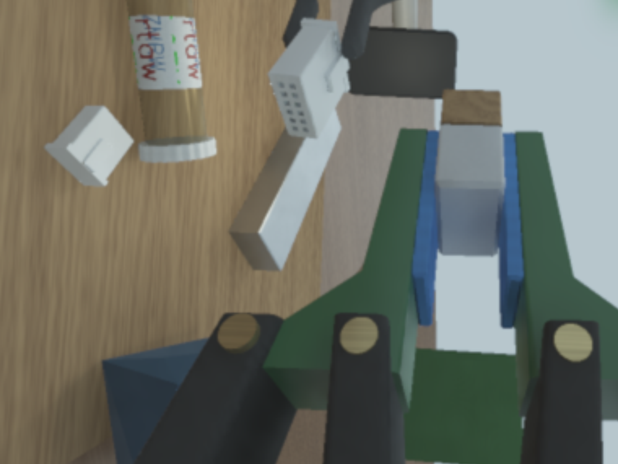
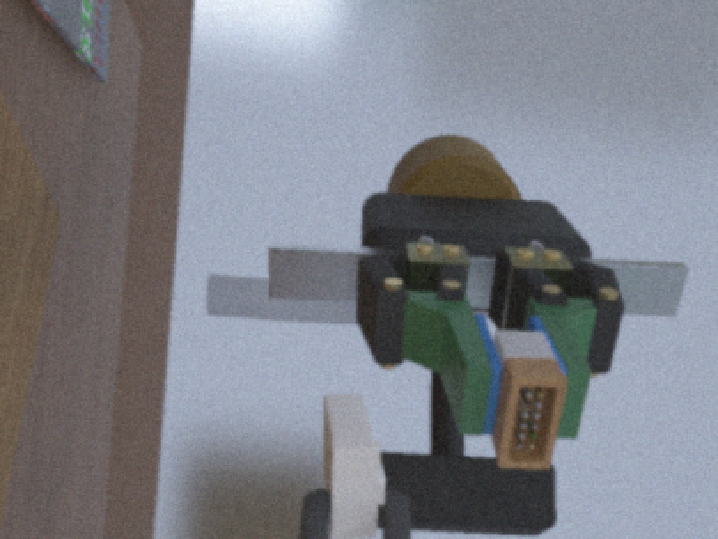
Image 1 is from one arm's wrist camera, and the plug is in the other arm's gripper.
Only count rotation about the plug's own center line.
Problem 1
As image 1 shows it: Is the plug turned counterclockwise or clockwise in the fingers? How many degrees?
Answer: counterclockwise, 0.2°
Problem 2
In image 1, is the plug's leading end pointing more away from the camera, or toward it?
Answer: toward
